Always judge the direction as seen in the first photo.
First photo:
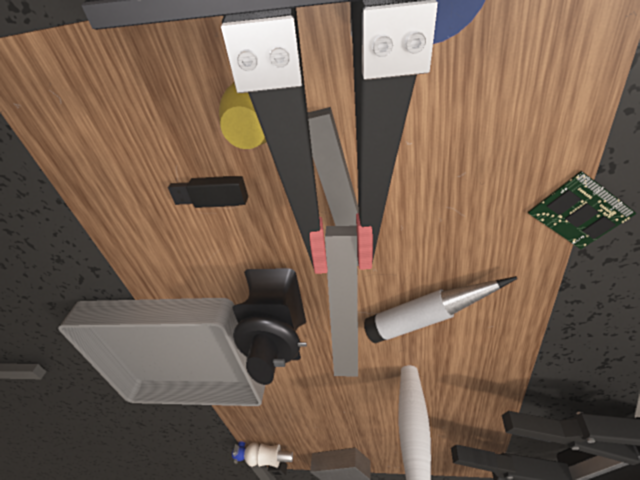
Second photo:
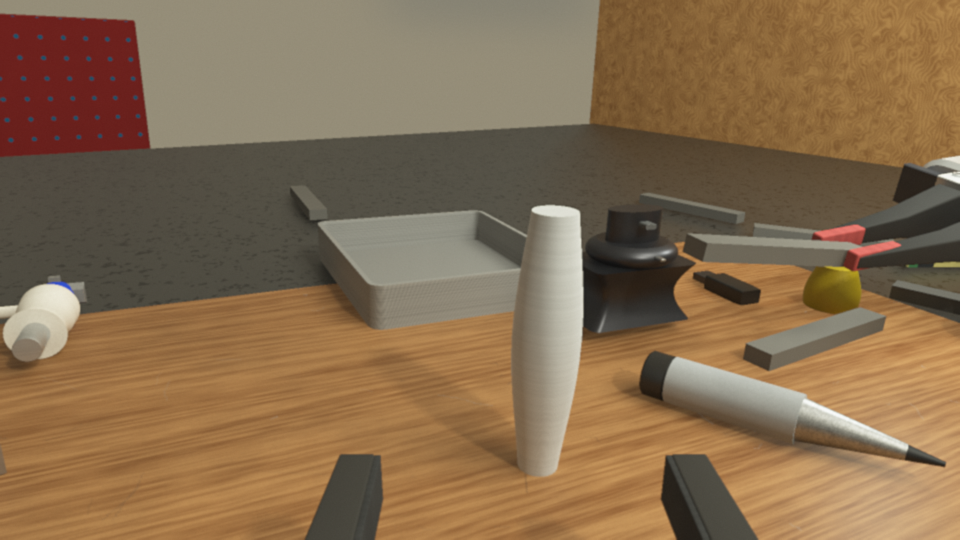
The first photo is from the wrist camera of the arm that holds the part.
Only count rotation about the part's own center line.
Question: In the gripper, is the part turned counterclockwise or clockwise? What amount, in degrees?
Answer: 6° clockwise
